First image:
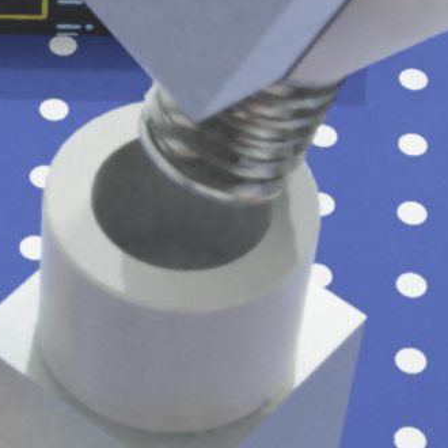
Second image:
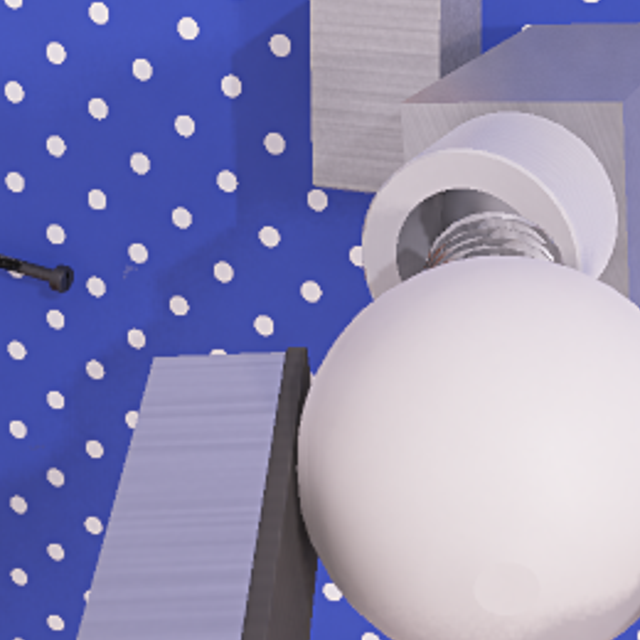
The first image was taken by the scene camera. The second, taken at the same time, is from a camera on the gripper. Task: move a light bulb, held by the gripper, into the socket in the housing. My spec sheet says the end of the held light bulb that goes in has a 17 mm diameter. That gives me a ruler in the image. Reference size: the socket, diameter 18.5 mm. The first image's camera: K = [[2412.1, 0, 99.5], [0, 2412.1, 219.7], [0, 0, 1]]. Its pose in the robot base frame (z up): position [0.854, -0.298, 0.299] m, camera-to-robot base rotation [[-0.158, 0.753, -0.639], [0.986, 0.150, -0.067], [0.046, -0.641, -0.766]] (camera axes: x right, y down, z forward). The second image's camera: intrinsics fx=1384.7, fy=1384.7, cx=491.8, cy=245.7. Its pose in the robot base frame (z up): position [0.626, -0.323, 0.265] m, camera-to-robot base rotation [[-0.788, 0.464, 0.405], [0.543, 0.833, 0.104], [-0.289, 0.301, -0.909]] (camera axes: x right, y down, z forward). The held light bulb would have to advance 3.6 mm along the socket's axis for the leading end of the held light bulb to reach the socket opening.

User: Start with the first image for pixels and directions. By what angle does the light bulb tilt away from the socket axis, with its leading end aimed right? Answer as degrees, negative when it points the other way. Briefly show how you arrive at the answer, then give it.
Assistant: Leading end at [212, 151]
10 mm back along its center line: [250, 76]
If it were straight, that would be at [221, 82]
The difference has a component of 28.2 px right
At about 10.34 px/mm, that's 28.2 / 10.34 = 2.7 mm
Its back end leans asin(2.7 / 10) = 16° that way, so its leading end points left
Answer: -16
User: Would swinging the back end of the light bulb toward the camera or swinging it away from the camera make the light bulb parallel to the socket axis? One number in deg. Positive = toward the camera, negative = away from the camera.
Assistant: 10
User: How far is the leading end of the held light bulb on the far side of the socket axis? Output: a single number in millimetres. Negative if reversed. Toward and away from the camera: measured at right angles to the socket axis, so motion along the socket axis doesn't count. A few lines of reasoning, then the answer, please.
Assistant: The first image: leading end at [212, 151], socket at [182, 199]
The second image: leading end at [494, 273], socket at [467, 262]
Let g be the gap along the axis, d the offset away from the first image's camera, and s the offset to the right in the first image
s ≈ 2.5 mm
In the first image it looks 5.1 mm out along the axis: 0.65 g + 0.76 d - 0.01 s = 5.1
In the second image it looks -1.2 mm out along the axis: 0.44 g - 0.88 d + 0.17 s = -1.2
Solving: g = 3.6 mm, d = 3.7 mm
Answer: 3.7
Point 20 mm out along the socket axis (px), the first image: [197, 60]
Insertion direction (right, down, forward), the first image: [-0.05, 0.64, 0.77]
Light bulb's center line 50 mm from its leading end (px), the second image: [504, 534]
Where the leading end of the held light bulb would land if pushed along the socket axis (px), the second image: [503, 264]
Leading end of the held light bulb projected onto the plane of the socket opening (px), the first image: [210, 175]
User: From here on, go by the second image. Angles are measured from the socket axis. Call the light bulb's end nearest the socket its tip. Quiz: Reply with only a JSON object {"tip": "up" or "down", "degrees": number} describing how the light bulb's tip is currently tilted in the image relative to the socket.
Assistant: {"tip": "up", "degrees": 6}
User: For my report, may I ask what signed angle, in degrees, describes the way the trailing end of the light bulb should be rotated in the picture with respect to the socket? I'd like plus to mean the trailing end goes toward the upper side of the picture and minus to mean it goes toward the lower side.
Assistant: +6°
